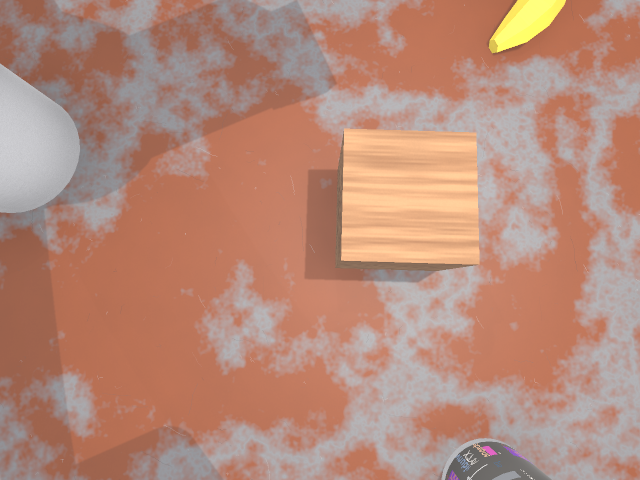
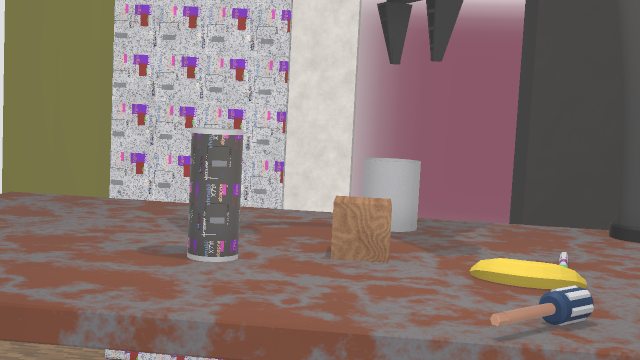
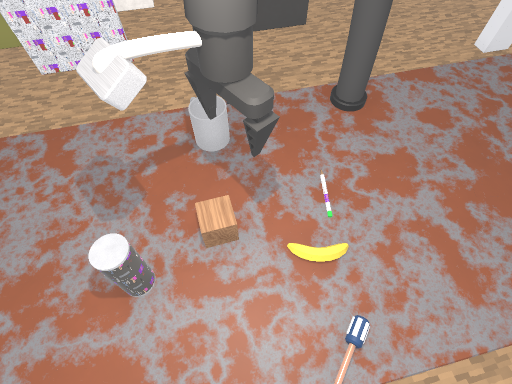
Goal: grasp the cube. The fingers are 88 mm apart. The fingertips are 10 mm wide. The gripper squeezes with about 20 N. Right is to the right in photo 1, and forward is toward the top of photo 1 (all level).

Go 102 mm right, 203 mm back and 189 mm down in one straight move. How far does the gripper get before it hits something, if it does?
About 238 mm
